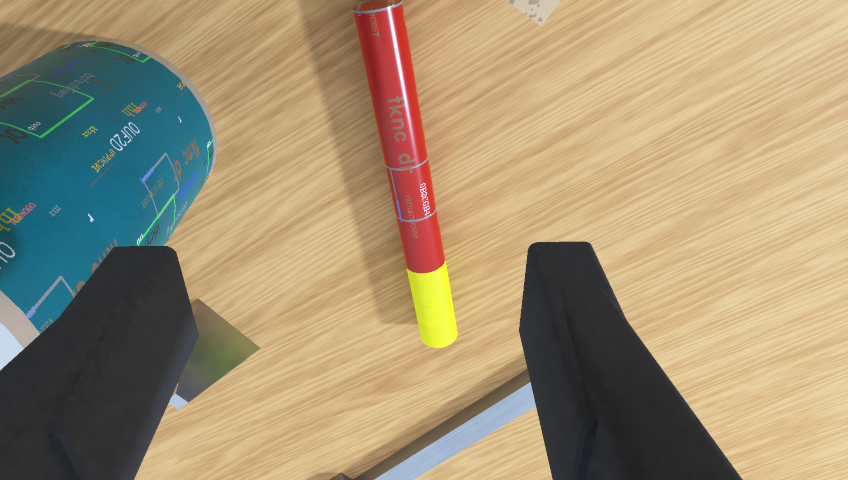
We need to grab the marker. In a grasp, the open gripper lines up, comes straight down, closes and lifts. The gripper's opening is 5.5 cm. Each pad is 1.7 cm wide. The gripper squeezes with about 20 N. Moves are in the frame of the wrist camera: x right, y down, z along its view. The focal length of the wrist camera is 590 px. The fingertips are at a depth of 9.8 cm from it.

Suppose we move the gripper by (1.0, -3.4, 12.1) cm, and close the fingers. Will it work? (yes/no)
yes

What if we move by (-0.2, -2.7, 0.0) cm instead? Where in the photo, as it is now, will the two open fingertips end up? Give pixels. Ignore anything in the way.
(179, 131) and (513, 128)

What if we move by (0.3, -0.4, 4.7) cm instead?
(276, 261) and (501, 258)

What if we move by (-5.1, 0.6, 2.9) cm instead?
(3, 310) and (261, 307)

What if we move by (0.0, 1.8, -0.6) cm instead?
(174, 416) and (529, 411)
